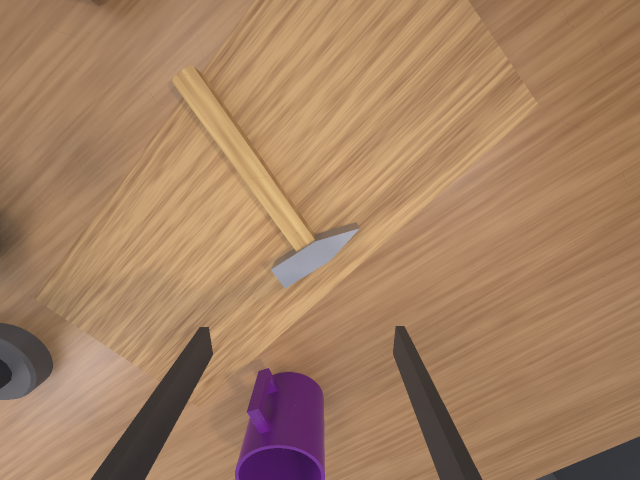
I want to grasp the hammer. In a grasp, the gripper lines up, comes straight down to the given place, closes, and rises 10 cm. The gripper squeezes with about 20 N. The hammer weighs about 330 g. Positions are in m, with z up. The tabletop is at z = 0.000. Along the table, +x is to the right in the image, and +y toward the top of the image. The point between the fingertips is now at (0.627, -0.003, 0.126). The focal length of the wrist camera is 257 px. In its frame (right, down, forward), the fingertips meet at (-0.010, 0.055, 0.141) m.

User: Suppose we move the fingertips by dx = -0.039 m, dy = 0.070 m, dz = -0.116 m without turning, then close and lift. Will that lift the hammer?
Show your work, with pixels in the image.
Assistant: Open fingertips: (209, 188) and (321, 187)
Their height above the table: 0.010 m
Way in: clear.
The fingers overlap it by 0.007 m from their tips.
Width at the pads: 0.036 m
Once gripped, the pads press on it head-on.
Weight: about 330 g
Center of mass: (304, 246), 0.064 m horizontally from the middle of where it's gripped
The pads can hold that.
Answer: Yes.
